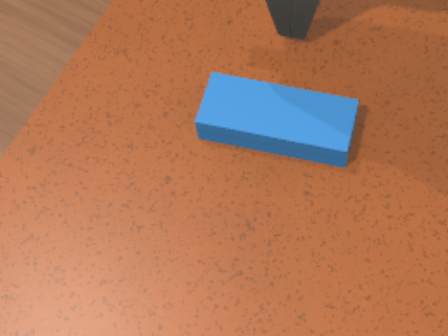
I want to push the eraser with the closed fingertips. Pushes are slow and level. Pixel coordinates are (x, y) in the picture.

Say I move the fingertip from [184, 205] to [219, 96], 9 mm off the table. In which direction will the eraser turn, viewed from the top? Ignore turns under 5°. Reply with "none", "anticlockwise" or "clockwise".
clockwise
